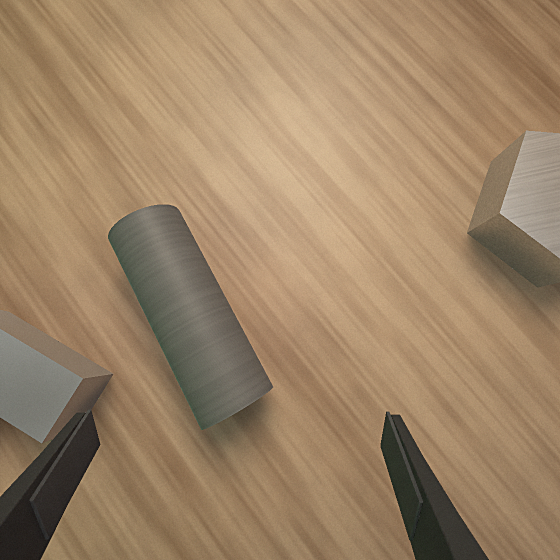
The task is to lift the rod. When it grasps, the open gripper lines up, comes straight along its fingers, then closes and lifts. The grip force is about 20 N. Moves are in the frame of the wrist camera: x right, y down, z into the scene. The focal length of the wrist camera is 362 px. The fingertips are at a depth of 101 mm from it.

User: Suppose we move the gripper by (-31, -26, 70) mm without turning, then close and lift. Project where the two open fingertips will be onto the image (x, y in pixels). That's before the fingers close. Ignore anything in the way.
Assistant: (106, 311) and (275, 313)

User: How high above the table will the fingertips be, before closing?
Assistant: 11 mm

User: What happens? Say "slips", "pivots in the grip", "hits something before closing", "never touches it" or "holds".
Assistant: holds
